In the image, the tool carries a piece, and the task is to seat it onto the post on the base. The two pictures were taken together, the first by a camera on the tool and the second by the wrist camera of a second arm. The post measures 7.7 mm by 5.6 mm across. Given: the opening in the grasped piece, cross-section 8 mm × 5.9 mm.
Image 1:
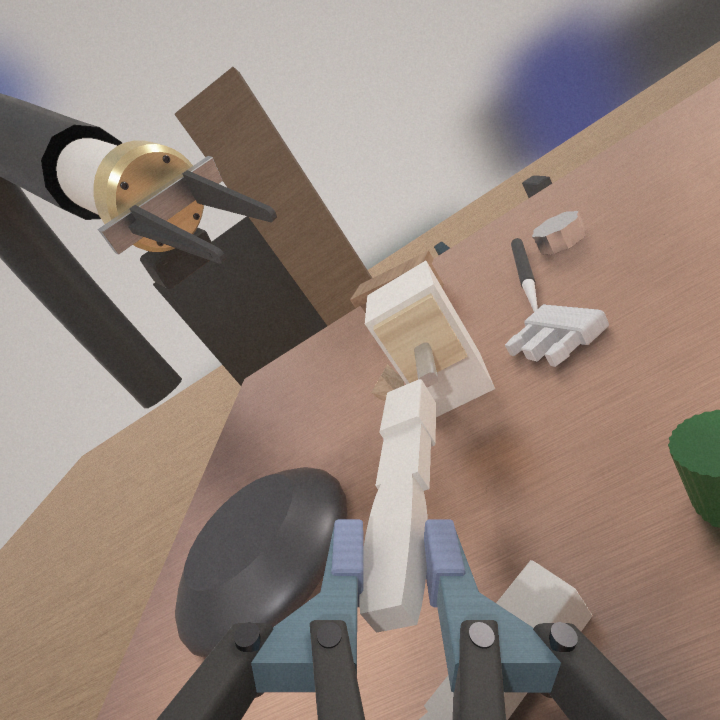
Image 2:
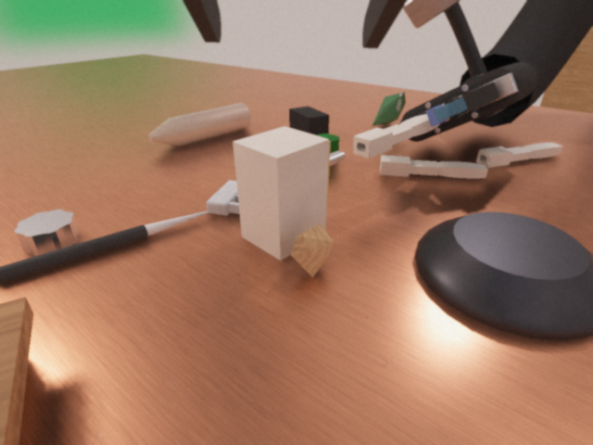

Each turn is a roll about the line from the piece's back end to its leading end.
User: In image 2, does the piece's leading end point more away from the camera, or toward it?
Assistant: toward

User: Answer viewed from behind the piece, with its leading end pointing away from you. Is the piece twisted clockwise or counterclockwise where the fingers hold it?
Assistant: counterclockwise
